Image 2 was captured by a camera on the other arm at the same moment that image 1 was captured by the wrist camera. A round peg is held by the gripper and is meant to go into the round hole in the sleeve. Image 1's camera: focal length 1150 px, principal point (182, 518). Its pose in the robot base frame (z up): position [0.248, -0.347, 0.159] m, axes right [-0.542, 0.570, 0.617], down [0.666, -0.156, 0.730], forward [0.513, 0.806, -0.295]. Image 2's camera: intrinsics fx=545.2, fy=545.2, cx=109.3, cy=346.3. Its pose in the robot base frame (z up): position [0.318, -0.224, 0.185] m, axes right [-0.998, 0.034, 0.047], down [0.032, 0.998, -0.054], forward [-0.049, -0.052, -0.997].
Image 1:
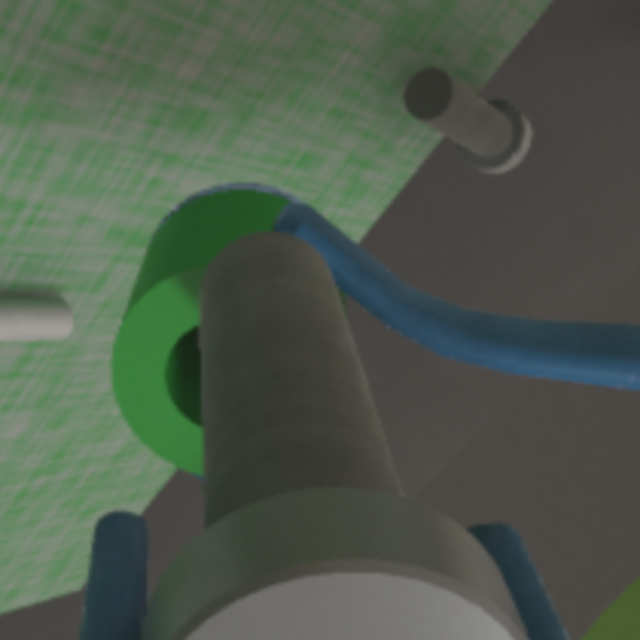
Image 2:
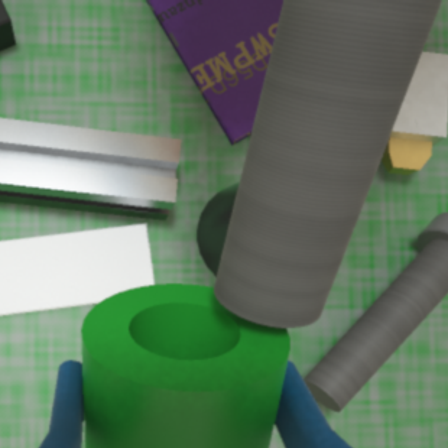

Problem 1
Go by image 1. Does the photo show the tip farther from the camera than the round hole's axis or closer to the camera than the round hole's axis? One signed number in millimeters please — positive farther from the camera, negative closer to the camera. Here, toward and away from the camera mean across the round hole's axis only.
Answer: -11.9

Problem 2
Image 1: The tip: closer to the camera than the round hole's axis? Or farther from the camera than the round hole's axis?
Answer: Closer

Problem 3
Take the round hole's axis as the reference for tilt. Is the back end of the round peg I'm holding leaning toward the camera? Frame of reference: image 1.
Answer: Yes.

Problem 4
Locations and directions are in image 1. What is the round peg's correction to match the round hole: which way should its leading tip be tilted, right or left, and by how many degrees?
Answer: Right, 5 degrees

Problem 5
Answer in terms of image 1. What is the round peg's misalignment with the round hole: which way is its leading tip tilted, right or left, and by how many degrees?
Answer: Left, 5 degrees

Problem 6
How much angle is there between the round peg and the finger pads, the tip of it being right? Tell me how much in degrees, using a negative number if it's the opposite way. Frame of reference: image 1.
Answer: 0
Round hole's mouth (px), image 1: (228, 377)
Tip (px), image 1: (267, 298)
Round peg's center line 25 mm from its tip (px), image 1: (282, 391)
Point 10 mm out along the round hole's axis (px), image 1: (222, 418)
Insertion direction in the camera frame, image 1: [0.10, -0.55, 0.83]
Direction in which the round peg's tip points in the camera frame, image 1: [0.01, -0.51, 0.86]
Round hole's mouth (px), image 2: (184, 329)
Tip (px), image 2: (267, 298)
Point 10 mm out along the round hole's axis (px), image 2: (189, 262)
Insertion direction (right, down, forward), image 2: [0.00, 0.84, 0.54]
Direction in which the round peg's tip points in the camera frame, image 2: [-0.10, 0.81, 0.57]
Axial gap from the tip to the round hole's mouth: 3.0 mm
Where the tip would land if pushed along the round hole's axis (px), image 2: (263, 316)
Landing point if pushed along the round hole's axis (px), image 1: (268, 287)
